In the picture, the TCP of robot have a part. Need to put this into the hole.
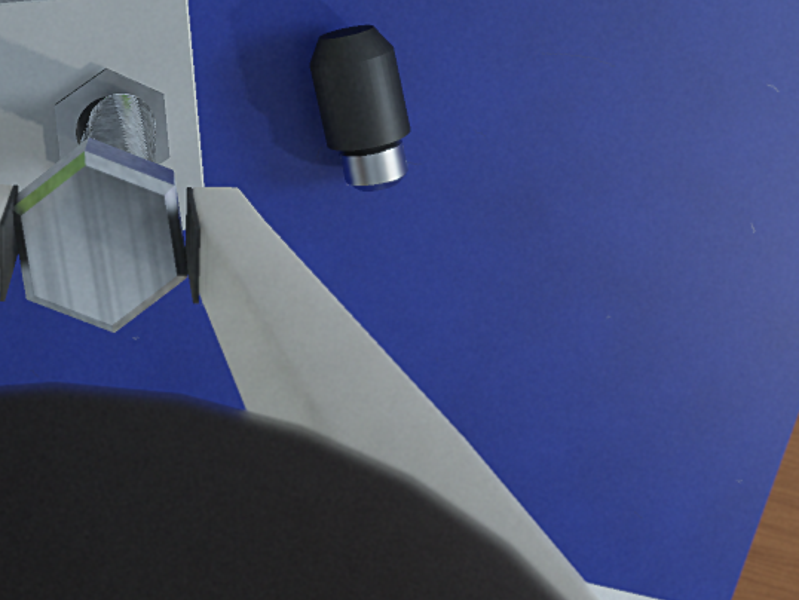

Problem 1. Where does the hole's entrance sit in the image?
(112, 131)
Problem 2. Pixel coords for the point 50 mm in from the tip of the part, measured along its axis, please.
(112, 176)
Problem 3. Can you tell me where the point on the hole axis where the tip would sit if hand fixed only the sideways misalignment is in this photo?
(112, 133)
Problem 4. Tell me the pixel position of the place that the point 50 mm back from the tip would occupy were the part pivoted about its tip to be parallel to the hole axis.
(122, 177)
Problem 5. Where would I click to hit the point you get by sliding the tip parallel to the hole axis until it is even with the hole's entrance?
(122, 124)
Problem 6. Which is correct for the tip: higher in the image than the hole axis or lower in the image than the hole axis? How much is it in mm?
higher, 1.8 mm
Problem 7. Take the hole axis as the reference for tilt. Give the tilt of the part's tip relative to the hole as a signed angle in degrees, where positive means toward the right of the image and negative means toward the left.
+2°
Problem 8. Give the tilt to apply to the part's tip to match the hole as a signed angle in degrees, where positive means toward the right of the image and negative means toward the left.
-2°
